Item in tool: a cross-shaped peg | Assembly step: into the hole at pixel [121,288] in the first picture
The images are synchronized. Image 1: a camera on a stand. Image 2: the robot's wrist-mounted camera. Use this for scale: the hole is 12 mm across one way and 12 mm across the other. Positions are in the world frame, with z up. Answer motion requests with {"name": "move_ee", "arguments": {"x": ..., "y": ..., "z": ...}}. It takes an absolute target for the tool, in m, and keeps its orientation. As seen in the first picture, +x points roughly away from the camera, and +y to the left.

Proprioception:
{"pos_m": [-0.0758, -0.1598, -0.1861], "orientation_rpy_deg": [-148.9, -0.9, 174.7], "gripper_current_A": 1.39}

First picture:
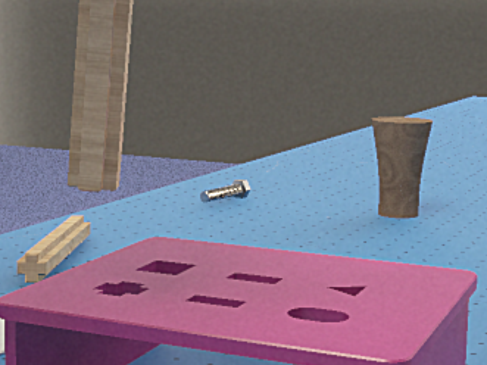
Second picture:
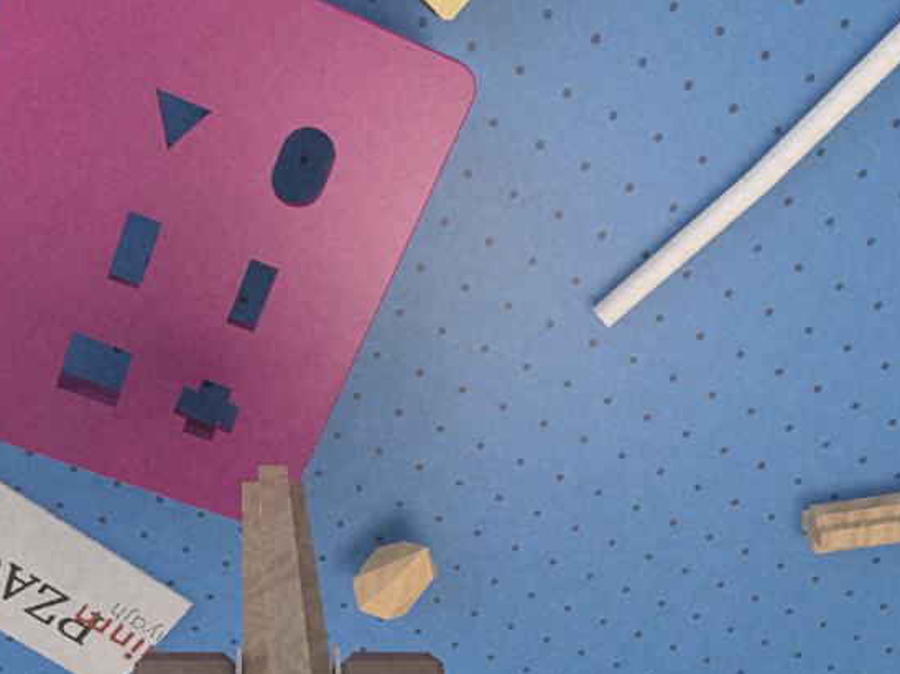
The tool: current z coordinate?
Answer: -0.1861 m
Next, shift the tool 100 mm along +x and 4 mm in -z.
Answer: {"name": "move_ee", "arguments": {"x": 0.0242, "y": -0.1598, "z": -0.1901}}
